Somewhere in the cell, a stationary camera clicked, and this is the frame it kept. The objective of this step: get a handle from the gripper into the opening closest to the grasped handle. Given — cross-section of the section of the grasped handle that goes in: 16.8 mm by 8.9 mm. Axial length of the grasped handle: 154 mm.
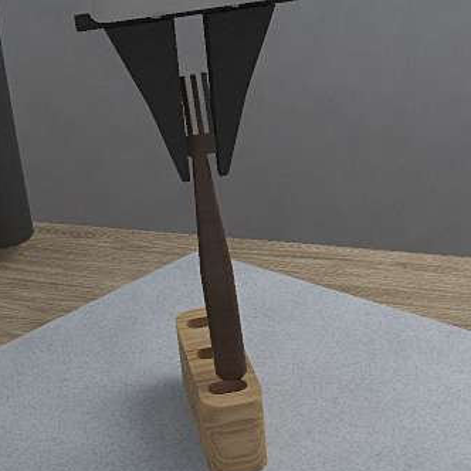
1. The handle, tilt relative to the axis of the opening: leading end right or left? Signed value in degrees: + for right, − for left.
3
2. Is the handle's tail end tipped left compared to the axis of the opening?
yes
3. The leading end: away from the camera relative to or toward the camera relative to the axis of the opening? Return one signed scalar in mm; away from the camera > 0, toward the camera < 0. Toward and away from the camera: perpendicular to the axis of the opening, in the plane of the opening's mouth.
5.3
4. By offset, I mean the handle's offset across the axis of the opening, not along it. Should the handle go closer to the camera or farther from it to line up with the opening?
Closer
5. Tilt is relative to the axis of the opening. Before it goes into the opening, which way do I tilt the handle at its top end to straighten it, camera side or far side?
Camera side
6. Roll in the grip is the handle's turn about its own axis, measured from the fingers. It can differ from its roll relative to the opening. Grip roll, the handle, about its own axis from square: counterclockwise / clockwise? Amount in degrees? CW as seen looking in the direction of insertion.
clockwise, 20°
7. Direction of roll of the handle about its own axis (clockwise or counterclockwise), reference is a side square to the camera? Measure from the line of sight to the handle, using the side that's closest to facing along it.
clockwise
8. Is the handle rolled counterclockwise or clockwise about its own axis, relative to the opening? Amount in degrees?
clockwise, 20°
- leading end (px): (232, 379)
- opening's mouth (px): (227, 386)
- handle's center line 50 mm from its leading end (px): (218, 286)
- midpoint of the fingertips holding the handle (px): (204, 176)
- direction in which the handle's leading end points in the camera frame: [0.16, 0.95, 0.25]
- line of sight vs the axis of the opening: 58°
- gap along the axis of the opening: 1.0 mm
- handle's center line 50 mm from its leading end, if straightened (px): (224, 292)
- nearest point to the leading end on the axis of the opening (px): (227, 385)
